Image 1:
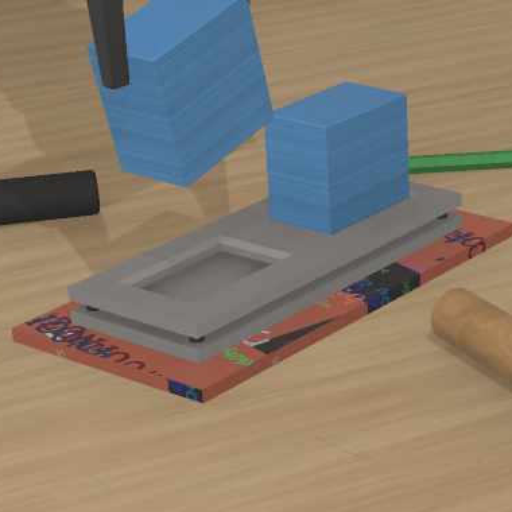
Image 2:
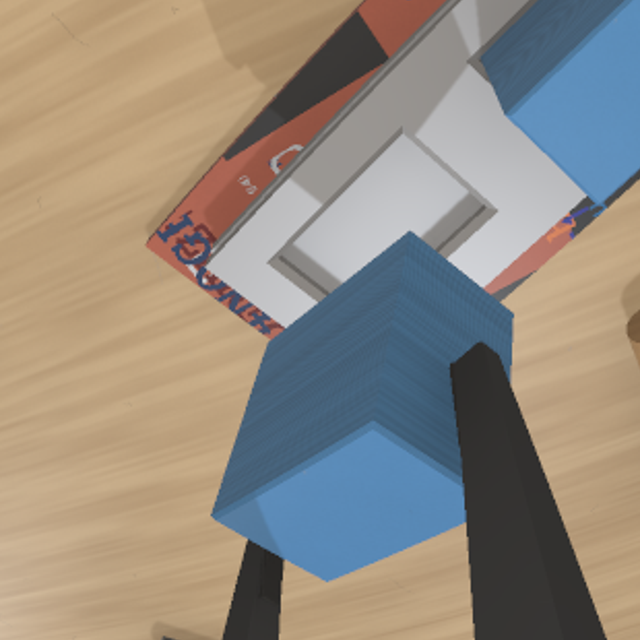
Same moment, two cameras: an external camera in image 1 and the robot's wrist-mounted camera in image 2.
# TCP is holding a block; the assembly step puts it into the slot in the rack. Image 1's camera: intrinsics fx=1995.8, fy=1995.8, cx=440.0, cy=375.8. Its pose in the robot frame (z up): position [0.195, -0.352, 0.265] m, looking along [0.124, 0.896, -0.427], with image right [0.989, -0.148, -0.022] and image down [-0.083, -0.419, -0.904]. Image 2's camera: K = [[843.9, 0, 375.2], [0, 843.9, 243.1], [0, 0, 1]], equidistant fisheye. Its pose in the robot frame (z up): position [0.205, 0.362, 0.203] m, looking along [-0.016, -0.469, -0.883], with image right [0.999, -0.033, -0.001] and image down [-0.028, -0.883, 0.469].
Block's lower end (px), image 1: (199, 145)
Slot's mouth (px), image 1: (206, 267)
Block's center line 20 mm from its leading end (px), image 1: (185, 91)
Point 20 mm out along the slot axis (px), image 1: (201, 210)
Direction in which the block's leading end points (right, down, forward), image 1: [0.15, 0.79, 0.60]
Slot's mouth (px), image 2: (380, 237)
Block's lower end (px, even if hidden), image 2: (385, 326)
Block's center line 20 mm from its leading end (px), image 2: (370, 400)
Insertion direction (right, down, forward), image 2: [0.00, -0.47, 0.88]
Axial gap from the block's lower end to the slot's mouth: 41.8 mm
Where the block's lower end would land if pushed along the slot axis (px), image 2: (384, 232)
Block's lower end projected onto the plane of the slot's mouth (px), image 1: (208, 266)

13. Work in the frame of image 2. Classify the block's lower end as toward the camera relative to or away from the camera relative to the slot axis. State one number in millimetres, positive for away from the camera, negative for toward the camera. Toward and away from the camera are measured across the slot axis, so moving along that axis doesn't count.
-1.4

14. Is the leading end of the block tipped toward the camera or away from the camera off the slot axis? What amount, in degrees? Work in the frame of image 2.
Toward, 11 deg

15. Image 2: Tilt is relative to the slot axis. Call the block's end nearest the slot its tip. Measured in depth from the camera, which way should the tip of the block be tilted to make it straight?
Away from the camera

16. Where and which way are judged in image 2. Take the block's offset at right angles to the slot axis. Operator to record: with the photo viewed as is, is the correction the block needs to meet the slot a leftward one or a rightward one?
Leftward

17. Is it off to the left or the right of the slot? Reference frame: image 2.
right

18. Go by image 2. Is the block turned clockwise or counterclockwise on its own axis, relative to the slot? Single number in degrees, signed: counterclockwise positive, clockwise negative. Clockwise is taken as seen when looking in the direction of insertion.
1

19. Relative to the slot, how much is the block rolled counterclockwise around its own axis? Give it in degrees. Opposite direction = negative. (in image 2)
1

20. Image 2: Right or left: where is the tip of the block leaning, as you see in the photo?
right

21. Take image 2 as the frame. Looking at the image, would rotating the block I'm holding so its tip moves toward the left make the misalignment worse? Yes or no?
No

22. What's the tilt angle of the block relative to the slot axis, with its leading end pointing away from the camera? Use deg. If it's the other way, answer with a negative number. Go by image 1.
11

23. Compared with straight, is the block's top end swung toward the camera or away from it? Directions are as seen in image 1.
The top end is swung toward the camera.
